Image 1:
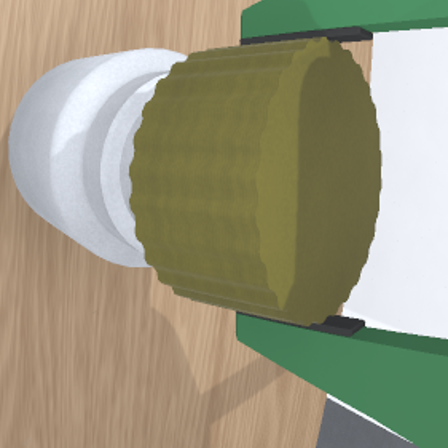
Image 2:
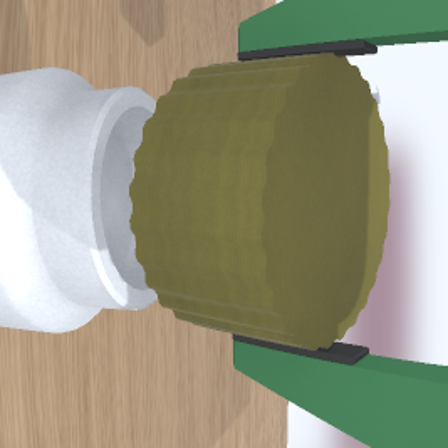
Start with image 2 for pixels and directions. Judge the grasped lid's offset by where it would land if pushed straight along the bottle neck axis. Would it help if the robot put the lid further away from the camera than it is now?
No
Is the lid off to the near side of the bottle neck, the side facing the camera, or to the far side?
far
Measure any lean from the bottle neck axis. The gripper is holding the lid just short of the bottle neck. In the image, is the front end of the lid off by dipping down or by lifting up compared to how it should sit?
up
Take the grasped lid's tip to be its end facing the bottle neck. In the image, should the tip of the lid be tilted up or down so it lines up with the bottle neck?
down
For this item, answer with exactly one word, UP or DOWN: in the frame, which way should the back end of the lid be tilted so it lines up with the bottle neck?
UP
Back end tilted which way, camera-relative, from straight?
Toward the camera.
